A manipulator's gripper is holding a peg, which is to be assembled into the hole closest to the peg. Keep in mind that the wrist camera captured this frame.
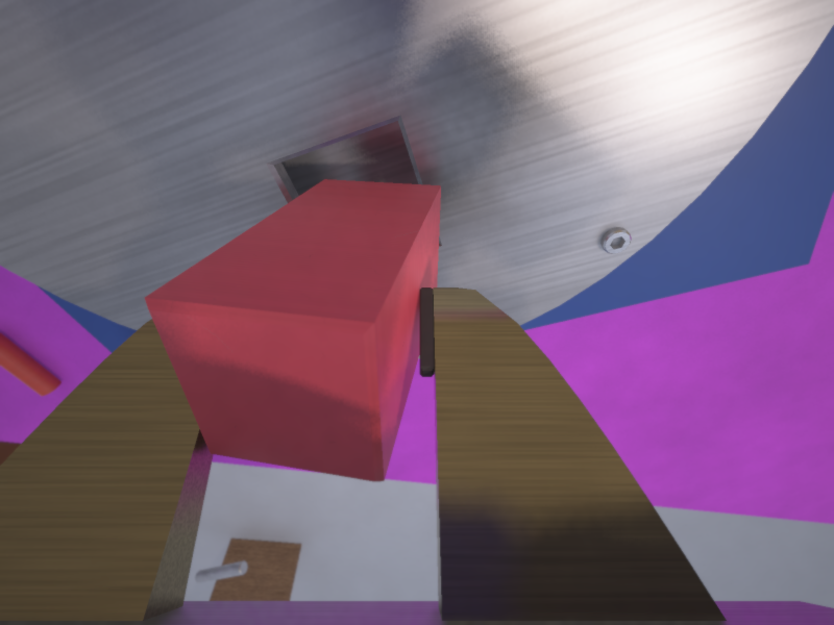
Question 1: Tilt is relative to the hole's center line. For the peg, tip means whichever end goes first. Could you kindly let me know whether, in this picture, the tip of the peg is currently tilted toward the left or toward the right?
The tip is tilted toward the right.
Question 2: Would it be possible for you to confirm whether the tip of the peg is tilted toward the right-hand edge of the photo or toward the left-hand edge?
It is tilted toward the right-hand edge.
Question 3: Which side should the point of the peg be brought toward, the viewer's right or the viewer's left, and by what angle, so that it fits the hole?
The viewer's left, 11°
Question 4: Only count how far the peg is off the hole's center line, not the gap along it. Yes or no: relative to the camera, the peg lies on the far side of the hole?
Yes
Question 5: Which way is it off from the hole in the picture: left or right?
Right
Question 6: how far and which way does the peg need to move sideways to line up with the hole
7.1 mm left
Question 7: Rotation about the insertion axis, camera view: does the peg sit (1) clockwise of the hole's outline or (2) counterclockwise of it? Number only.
1
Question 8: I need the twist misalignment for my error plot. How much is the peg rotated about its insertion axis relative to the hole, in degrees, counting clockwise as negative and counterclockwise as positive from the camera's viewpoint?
-18°
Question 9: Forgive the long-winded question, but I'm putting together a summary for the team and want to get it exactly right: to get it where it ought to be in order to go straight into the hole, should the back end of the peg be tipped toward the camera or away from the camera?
Away
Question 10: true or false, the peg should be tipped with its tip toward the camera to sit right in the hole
true
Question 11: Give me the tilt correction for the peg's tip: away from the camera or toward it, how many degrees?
Toward the camera, 2°
